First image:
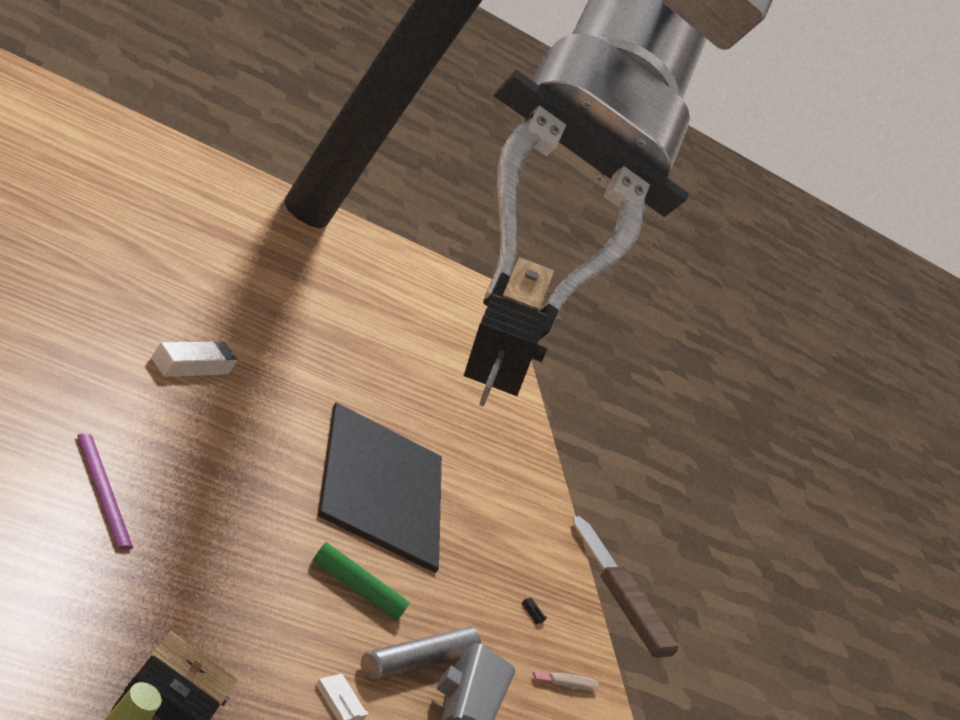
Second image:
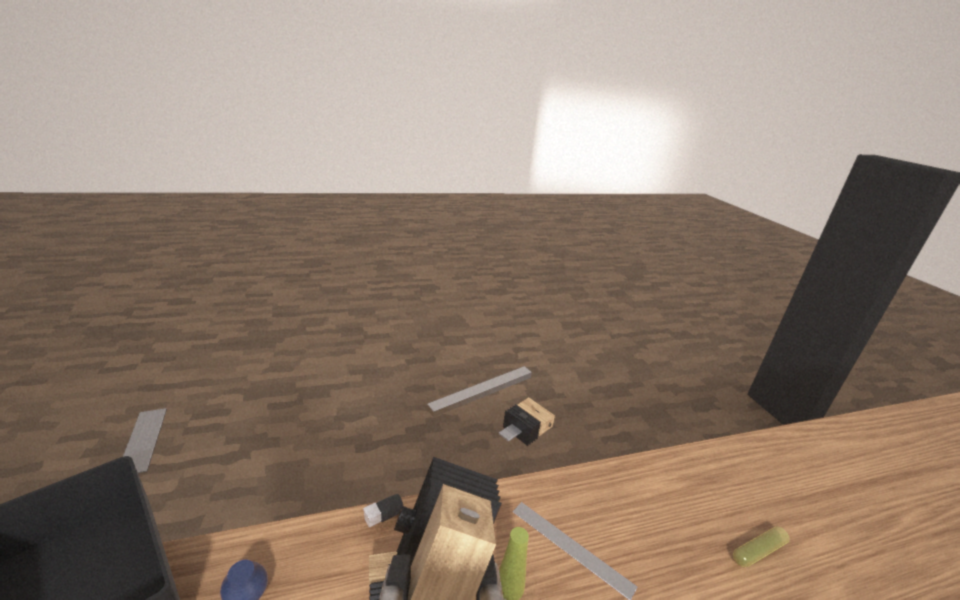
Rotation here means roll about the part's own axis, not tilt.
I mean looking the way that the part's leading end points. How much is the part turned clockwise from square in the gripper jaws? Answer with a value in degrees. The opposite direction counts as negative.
20
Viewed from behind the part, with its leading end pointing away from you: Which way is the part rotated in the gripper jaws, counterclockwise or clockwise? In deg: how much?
Clockwise, 20°
